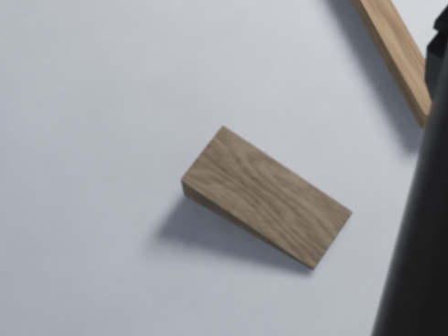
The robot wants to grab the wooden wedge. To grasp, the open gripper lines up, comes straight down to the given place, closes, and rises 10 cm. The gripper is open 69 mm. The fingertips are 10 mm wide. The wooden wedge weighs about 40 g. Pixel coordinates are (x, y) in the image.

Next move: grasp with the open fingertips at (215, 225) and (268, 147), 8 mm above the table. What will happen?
It's held firmly, and lifts cleanly.
